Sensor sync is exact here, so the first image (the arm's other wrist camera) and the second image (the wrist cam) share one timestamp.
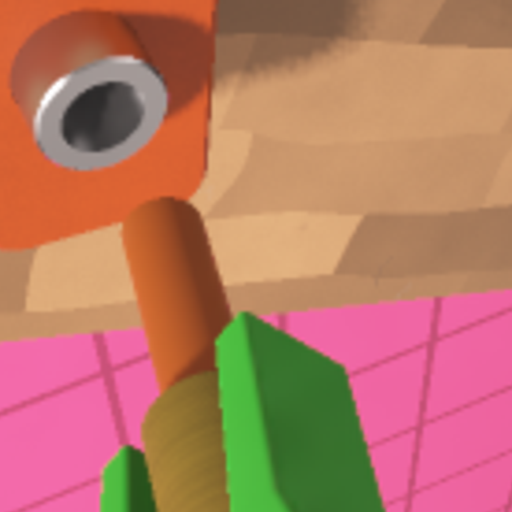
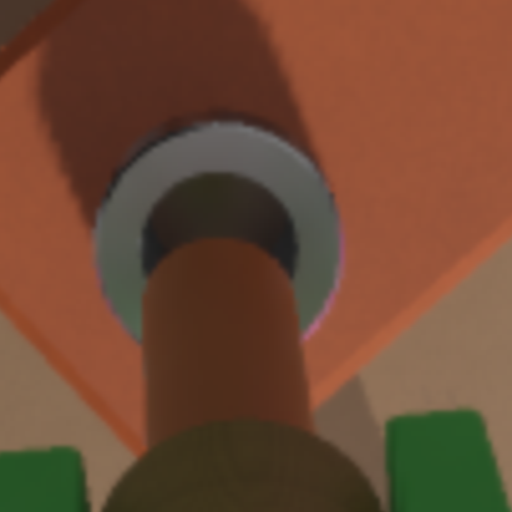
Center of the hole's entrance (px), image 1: [103, 117]
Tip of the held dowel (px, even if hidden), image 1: [161, 228]
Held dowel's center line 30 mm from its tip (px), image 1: [211, 406]
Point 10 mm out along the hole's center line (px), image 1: [132, 171]
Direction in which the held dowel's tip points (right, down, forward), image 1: [-0.23, -0.76, 0.61]
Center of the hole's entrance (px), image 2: [219, 251]
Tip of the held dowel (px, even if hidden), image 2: [218, 306]
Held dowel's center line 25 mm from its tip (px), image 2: [235, 487]
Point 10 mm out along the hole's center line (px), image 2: [219, 272]
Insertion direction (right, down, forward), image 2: [-0.04, -0.30, 0.95]
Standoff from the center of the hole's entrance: 20.5 mm
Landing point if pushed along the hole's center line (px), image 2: [218, 259]
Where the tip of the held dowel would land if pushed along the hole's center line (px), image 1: [100, 116]

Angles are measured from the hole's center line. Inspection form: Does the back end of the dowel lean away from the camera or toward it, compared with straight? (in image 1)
The back end leans 12° toward the camera.

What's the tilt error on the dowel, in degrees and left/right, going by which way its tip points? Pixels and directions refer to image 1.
9° right

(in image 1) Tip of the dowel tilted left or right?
Right

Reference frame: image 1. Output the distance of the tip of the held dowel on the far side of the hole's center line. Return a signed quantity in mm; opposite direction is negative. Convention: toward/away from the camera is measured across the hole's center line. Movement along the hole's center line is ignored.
-0.6
